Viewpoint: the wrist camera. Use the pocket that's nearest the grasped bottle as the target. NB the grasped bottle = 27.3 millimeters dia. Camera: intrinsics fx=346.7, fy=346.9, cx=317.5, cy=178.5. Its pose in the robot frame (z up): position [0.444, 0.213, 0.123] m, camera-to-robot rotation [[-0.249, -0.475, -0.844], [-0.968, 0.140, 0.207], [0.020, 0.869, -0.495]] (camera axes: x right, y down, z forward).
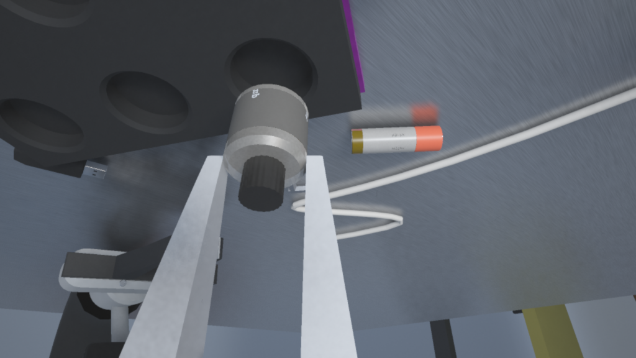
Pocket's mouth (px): [271, 79]
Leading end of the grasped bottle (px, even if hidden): [272, 111]
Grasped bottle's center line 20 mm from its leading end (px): [267, 149]
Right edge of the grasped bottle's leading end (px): [302, 115]
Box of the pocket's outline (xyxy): [229, 43, 312, 109]
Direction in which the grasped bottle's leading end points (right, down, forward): [0.00, -0.78, 0.62]
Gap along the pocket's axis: 16.5 mm
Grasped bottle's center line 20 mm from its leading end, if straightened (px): [267, 152]
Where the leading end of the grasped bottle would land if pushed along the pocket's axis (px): [275, 81]
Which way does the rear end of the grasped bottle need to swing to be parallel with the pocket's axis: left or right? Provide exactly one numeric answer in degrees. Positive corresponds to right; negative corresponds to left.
+1
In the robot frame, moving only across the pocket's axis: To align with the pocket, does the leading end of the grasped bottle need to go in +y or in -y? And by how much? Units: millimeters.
1.0 mm +y
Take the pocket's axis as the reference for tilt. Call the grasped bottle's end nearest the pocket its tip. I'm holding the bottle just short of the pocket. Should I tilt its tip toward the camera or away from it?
Toward the camera.
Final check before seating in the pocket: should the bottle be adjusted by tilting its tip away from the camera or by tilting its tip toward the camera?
It should be adjusted by tilting its tip 4° toward the camera.
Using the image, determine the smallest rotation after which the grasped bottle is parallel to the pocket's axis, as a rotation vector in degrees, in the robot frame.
[-1, -4, 0]
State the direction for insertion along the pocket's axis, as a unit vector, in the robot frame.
[-0.08, 0.00, -1.00]
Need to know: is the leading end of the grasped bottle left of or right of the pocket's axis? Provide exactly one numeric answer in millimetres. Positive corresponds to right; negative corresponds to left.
+1.5
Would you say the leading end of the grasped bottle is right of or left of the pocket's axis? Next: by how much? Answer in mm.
1.5 mm right
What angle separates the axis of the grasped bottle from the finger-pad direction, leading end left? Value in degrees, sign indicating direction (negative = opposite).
0
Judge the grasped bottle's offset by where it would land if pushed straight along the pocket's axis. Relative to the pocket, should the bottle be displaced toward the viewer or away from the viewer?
Toward the viewer
